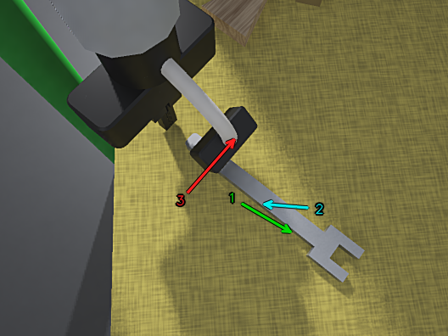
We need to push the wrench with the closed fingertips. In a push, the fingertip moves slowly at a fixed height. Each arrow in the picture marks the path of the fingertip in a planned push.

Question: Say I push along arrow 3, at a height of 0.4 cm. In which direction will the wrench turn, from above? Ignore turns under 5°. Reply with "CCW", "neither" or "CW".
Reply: CW
